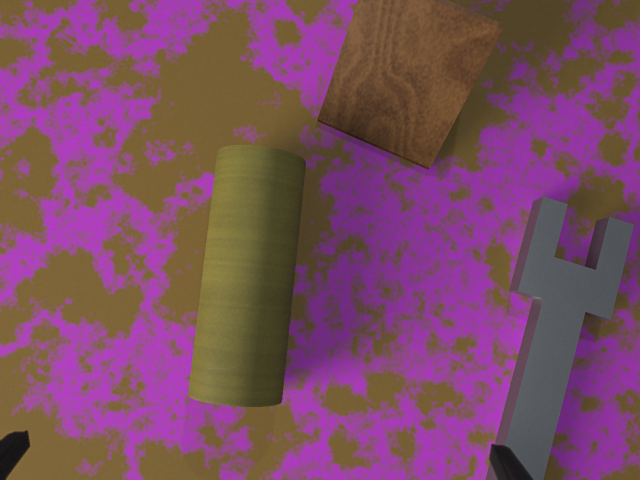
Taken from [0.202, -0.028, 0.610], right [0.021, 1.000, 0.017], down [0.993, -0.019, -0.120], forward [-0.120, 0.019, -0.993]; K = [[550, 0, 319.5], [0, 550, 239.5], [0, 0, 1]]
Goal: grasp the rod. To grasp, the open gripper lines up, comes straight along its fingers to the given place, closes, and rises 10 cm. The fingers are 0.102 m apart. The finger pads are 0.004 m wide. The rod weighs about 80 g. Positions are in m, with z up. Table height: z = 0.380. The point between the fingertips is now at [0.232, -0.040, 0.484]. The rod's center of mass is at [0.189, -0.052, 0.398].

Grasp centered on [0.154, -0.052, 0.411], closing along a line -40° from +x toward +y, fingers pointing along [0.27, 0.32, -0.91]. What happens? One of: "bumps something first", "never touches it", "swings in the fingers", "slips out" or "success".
slips out
